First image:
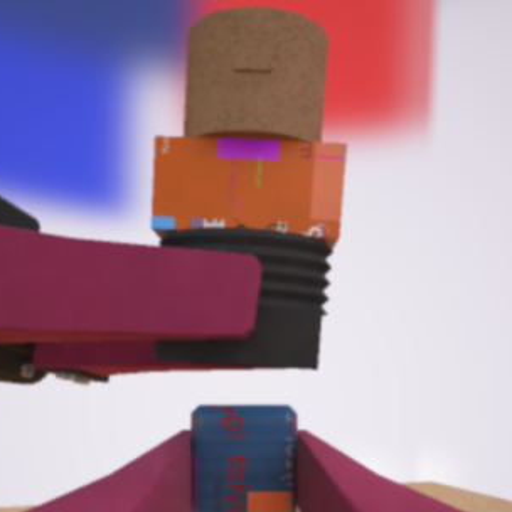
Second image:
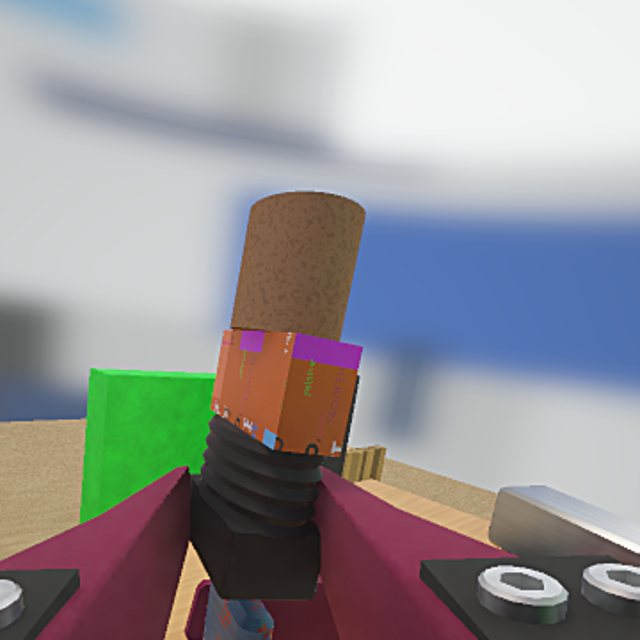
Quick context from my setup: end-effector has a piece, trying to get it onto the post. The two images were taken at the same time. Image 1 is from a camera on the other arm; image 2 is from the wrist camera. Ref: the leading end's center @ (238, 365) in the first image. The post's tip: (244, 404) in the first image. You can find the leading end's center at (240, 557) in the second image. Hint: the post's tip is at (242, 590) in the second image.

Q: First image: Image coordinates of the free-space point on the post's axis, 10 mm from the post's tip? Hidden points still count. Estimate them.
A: (244, 362)

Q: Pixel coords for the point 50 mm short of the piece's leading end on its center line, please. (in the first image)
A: (251, 148)

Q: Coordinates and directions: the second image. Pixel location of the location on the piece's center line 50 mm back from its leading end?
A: (282, 332)

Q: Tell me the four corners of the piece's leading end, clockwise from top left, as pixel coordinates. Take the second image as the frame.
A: (180, 523), (253, 526), (317, 600), (220, 601)

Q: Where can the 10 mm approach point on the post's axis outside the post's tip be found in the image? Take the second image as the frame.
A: (248, 551)

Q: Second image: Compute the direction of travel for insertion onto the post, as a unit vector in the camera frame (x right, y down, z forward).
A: [-0.14, 0.96, 0.23]

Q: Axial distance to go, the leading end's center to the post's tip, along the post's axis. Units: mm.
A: 9 mm

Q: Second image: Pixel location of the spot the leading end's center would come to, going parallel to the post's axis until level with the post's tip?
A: (234, 594)

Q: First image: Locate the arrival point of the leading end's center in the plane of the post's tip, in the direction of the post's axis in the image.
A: (238, 404)

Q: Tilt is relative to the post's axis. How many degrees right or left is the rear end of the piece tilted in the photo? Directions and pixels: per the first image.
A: 4° right.

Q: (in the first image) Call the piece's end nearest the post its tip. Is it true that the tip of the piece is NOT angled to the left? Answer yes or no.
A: no

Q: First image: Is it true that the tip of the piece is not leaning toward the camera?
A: Yes

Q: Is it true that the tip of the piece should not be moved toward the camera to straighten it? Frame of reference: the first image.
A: No

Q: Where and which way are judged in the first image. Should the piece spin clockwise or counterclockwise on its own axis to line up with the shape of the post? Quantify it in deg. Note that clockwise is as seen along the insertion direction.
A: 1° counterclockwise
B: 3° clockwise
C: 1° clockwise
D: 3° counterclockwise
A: D

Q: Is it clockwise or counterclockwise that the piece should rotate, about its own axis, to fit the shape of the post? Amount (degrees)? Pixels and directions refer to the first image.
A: Counterclockwise, 3°

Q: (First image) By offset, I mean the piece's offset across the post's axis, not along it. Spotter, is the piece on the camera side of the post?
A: No

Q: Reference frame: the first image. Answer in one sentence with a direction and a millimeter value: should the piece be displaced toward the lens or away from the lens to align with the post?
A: It should be displaced 2 mm toward the lens.

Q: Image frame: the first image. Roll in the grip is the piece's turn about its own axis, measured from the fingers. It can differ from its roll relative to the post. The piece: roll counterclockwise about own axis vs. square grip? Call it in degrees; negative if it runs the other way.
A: +19

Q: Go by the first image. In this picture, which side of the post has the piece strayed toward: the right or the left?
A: It has strayed toward the left.

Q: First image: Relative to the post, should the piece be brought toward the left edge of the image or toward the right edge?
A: It should be brought toward the right edge.

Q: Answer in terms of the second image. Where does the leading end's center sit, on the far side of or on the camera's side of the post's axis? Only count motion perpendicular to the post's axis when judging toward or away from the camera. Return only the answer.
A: Camera's side

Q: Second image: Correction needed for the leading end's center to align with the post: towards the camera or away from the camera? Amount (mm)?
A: Away, 2 mm
